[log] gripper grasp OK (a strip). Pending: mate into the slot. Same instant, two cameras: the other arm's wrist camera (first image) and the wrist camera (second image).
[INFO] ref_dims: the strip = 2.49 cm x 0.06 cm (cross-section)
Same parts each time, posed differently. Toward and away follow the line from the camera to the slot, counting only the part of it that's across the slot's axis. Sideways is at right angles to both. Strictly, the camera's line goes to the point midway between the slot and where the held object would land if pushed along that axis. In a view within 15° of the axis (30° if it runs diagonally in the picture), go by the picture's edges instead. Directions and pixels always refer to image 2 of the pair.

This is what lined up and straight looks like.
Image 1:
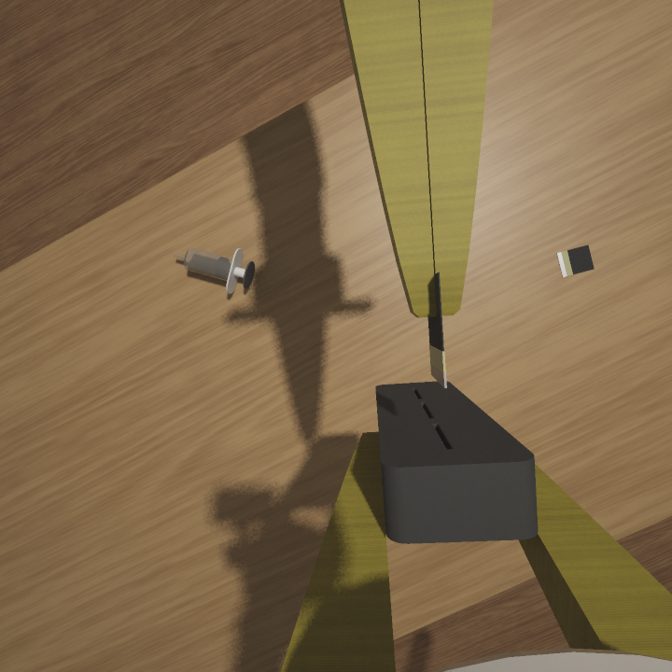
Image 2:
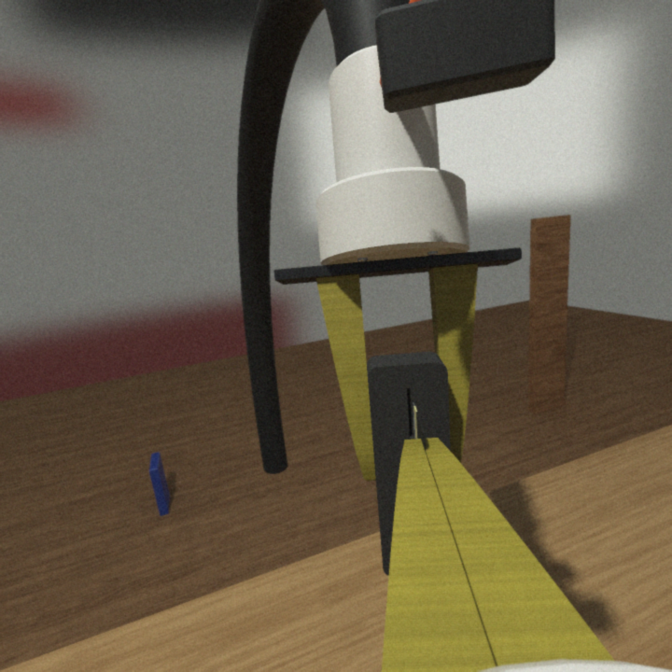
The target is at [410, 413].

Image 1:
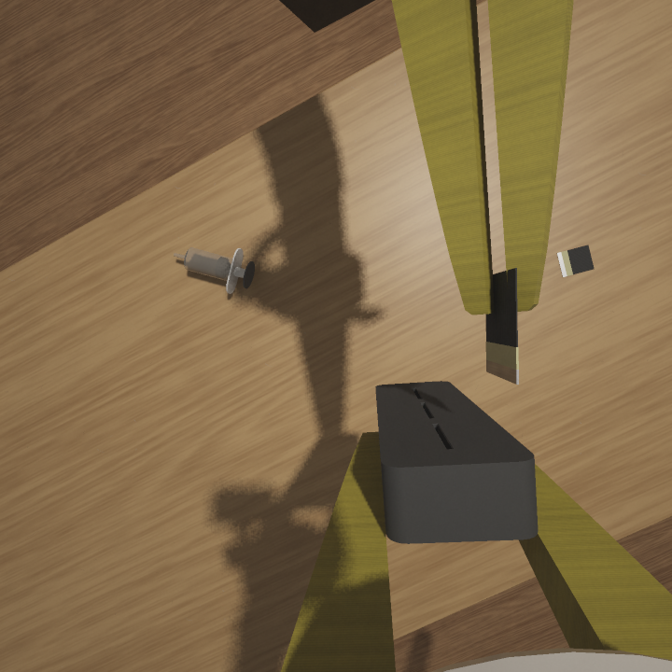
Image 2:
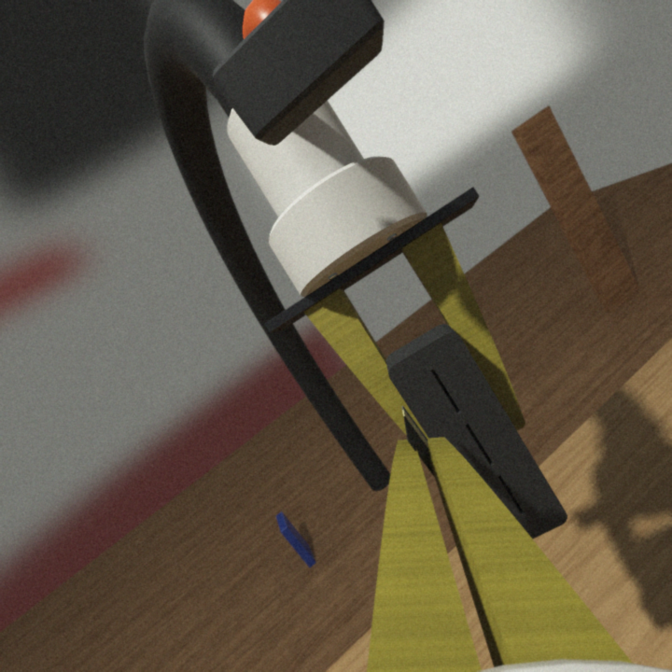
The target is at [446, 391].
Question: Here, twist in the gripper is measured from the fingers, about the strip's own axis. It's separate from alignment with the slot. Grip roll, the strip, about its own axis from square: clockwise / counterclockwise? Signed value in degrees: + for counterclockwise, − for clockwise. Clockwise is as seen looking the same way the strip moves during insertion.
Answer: 31

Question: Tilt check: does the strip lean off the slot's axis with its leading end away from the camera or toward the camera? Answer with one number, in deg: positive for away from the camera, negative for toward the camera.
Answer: 0

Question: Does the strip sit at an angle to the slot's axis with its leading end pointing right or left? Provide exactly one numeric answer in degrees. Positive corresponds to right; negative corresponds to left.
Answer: 2

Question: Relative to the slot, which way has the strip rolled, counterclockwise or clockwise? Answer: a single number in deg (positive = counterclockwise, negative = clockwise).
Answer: 3

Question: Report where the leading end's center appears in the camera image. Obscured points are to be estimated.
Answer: [417, 427]

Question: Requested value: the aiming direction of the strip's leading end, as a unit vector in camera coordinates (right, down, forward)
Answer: [0.07, -0.27, 0.96]

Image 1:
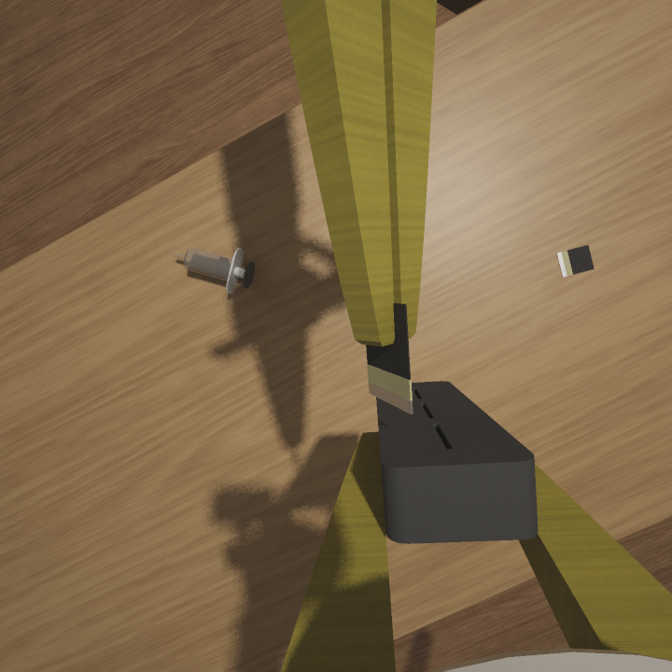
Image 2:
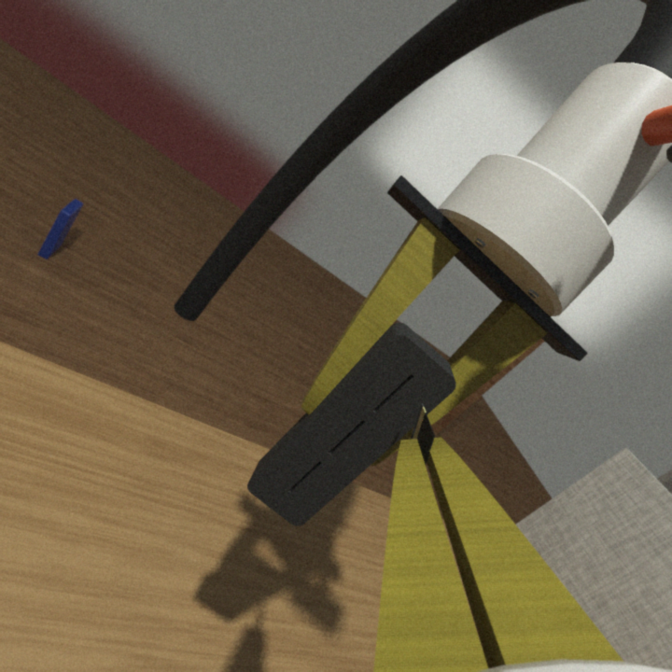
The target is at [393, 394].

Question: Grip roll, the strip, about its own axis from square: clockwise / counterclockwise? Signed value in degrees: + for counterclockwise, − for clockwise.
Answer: -18

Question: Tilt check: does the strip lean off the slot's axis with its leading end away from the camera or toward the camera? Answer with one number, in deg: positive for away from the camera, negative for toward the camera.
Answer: 5

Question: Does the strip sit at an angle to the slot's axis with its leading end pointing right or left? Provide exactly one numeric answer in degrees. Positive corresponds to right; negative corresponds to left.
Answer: -5

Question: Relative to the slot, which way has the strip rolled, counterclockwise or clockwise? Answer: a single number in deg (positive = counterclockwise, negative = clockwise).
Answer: 28

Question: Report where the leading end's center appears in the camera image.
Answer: [414, 428]

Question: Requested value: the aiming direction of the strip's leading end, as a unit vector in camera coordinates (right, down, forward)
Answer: [0.03, -0.24, 0.97]
